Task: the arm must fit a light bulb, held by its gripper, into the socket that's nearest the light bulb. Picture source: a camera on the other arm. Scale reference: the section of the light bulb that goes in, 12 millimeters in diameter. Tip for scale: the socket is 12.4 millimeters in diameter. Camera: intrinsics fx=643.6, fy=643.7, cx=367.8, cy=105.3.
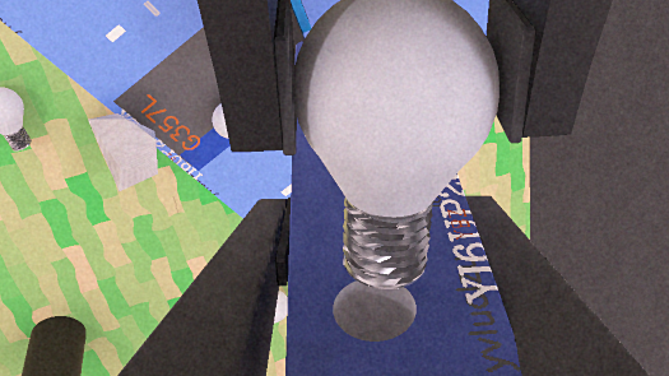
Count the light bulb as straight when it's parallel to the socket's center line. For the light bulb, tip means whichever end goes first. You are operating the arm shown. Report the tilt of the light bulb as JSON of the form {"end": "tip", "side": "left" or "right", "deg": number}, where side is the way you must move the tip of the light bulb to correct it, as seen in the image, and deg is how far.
{"end": "tip", "side": "right", "deg": 3}

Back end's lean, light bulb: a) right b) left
a

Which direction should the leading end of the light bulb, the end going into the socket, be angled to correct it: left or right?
right

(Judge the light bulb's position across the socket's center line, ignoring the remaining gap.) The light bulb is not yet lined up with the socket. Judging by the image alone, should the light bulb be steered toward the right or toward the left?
Toward the left

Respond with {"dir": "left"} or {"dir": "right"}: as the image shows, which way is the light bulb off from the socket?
{"dir": "right"}

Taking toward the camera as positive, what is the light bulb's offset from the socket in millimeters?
0.9 mm

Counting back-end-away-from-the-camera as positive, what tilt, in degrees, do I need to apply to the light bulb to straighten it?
-4 degrees

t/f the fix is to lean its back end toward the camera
true
